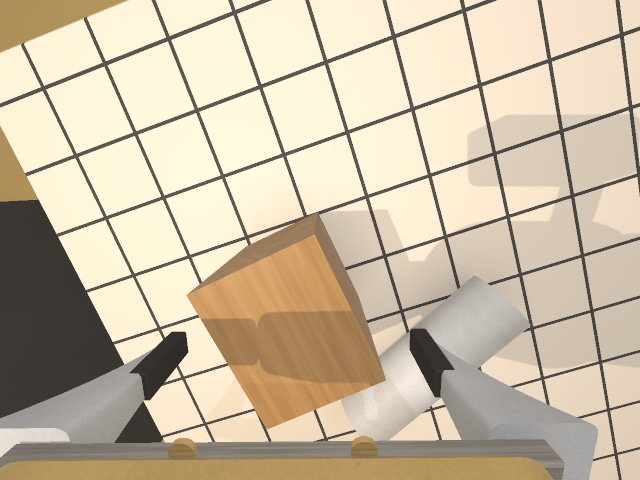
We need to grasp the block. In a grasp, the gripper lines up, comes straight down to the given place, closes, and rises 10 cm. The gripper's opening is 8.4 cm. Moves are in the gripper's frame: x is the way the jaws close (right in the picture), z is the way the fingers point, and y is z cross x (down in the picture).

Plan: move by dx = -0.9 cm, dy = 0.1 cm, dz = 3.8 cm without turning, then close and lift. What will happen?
It's held firmly, and lifts cleanly.

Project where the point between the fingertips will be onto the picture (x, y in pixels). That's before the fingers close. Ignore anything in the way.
(286, 302)

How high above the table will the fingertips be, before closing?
5.8 cm
